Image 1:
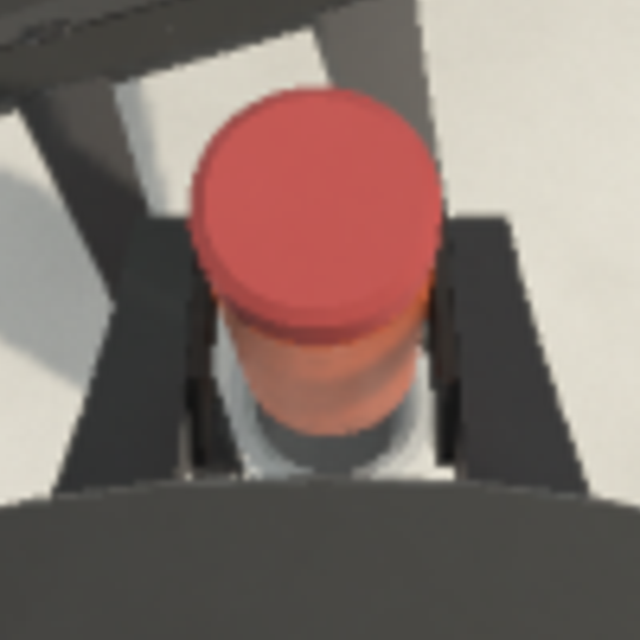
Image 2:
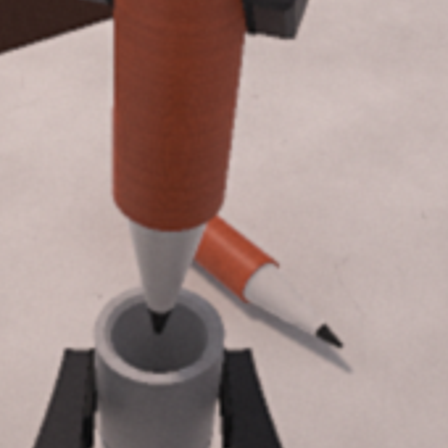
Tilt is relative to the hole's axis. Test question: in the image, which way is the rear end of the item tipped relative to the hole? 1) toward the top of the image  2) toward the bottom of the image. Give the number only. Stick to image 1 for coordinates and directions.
1
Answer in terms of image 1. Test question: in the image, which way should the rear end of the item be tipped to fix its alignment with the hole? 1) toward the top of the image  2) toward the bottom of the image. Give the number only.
2
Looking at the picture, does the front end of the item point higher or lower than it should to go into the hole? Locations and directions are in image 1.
lower
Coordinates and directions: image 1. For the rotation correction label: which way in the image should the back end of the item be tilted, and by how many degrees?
Right, 3°
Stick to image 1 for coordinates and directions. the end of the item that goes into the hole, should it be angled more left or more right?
left
